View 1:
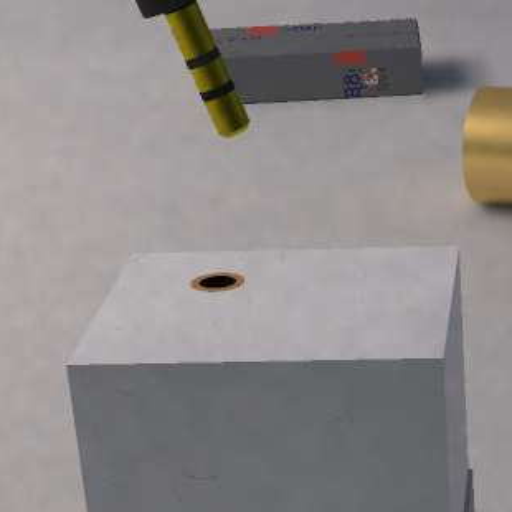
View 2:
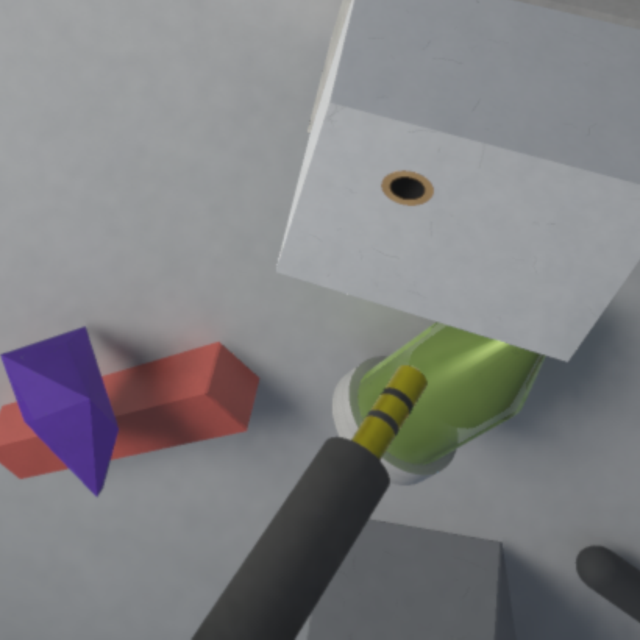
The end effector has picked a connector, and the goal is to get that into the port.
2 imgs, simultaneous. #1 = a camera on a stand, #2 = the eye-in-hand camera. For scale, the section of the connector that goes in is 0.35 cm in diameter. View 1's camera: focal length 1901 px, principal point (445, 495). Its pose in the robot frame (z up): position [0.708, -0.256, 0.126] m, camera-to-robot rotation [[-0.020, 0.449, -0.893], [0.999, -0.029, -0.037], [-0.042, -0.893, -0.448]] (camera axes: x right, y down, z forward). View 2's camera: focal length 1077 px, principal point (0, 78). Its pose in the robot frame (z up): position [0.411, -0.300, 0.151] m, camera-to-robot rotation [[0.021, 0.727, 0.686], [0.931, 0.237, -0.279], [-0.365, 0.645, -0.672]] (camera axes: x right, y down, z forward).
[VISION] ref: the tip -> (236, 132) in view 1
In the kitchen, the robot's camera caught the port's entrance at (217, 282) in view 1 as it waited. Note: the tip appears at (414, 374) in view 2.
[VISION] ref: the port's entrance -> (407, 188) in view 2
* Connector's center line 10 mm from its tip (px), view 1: (194, 40)
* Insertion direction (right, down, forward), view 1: [0.04, 0.89, 0.45]
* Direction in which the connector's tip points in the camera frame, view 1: [0.37, 0.84, 0.40]
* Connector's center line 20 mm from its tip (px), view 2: (328, 506)
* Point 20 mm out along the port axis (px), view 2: (386, 320)
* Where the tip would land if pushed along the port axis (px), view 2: (430, 245)
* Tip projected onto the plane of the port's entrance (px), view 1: (253, 310)
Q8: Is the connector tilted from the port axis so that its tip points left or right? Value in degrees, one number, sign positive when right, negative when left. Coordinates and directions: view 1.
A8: 18.8
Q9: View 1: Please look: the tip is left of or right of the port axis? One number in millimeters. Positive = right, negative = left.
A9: 3.5
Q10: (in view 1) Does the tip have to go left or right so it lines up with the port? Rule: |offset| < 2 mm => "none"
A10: Left
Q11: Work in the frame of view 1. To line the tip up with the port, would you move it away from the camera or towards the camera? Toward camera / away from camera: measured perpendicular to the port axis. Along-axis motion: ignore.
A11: Away
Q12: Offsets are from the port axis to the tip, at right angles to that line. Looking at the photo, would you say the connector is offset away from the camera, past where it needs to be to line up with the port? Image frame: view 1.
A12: No
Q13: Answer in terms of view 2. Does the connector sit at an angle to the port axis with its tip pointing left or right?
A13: Right
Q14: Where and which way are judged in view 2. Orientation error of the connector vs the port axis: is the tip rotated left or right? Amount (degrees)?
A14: 18.8° right
